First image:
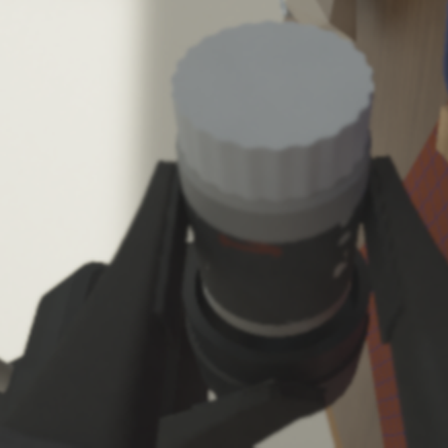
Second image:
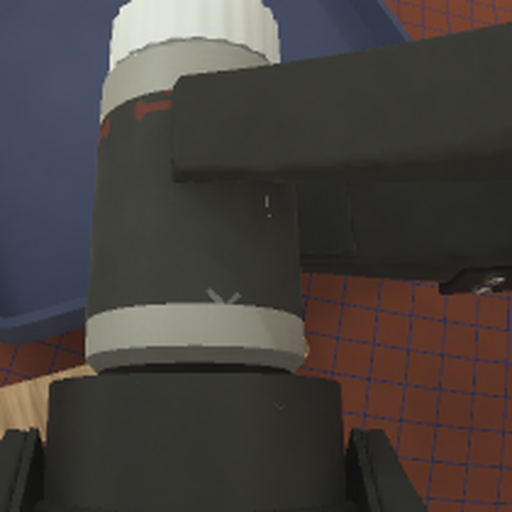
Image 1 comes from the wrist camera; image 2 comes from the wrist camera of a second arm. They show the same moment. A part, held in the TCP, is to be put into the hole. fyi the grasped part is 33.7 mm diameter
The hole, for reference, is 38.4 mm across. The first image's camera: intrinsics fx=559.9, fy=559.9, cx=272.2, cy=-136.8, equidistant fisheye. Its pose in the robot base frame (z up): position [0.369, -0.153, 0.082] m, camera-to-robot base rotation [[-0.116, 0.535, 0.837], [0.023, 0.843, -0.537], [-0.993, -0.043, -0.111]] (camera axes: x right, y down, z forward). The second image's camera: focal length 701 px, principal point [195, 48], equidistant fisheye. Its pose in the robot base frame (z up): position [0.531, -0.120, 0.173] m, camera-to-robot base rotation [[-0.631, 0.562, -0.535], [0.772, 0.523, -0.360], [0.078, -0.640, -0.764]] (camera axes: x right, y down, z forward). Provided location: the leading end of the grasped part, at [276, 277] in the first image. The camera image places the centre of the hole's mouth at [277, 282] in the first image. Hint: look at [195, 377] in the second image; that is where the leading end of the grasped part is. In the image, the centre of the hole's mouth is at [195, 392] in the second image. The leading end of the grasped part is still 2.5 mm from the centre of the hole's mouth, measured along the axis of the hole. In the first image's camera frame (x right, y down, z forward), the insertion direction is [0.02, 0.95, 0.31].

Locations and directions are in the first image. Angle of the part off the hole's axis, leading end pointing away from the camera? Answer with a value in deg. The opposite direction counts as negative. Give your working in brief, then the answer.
If it were straight, the part would be seen about 30° from end-on
It's seen about 30° from end-on
Its back end leans 30 - 30 = 0°
Answer: 0
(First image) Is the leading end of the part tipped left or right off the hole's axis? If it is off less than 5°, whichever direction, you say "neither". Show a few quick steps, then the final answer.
Leading end at [276, 277]
50 mm back along its center line: [273, 138]
If it were straight, that would be at [273, 138]
The difference has a component of 0.0 px left
At about 5.84 px/mm, that's 0.0 / 5.84 = 0.0 mm
Its back end leans asin(0.0 / 50) = 0° that way
Answer: neither
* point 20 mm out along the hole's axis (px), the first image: [275, 239]
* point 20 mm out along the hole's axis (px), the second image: [195, 270]
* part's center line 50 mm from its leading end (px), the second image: [195, 97]
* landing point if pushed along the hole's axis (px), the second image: [195, 392]
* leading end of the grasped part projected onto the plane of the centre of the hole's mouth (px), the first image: [277, 282]
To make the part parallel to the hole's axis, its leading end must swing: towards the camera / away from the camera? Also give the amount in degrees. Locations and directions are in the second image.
0°
